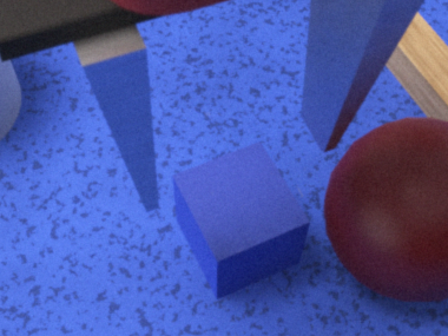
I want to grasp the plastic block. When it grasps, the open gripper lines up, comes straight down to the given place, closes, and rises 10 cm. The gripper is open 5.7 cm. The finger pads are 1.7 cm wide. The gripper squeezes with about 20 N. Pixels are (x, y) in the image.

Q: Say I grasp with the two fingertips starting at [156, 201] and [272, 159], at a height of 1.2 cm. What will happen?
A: It's held firmly, and lifts cleanly.
